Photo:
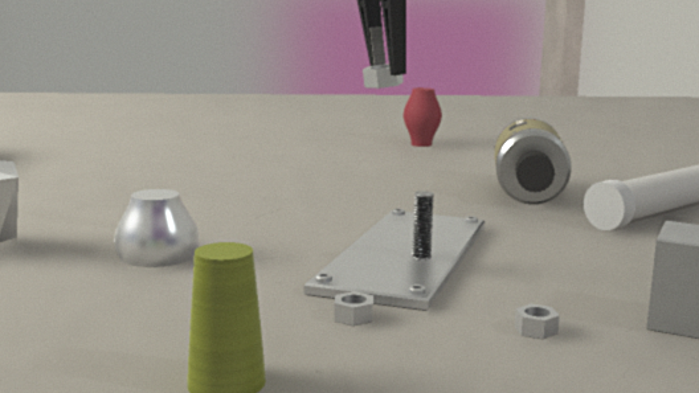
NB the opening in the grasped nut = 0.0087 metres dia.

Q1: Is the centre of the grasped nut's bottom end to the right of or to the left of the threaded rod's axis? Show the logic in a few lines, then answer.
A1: Bottom at (384, 85), threaded rod at (424, 193)
Gap along the axis ≈ 42.8 mm
Pushed straight on, it lands at (381, 196)
Its miss has a component of 42.7 px to the left
Scale that way ≈ 2.58 px/mm
Offset = 42.7 / 2.58 = 16.6 mm
=> Left
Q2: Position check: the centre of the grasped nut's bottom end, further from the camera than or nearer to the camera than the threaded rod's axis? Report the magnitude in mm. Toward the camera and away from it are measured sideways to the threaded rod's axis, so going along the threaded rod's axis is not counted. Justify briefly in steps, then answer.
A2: Bottom at (384, 85), threaded rod at (424, 193)
Gap along the axis ≈ 42.8 mm
Pushed straight on, it lands at (381, 196)
Its miss has a component of 5.1 px nearer to the camera
Scale that way ≈ 0.63 px/mm
Offset = 5.1 / 0.63 = 8.1 mm
=> Nearer, 8.1 mm
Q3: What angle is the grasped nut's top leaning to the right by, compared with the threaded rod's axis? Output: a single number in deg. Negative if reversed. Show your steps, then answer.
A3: Bottom at (384, 85)
10 mm back along its center line: (381, 58)
If it were straight, that would be at (384, 57)
The difference has a component of 3.6 px to the left
At about 2.72 px/mm, that's 3.6 / 2.72 = 1.3 mm
Its top leans asin(1.3 / 10) = 7° that way, so its bottom points to the right
=> -7
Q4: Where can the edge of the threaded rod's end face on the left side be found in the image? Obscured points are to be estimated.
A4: (414, 192)
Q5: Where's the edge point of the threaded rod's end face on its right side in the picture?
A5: (433, 193)
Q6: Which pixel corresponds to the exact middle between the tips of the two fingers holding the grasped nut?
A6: (388, 72)
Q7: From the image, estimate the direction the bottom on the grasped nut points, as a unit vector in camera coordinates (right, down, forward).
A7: [0.09, 0.96, 0.28]
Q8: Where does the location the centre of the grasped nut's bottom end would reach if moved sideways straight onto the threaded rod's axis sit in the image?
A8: (428, 84)
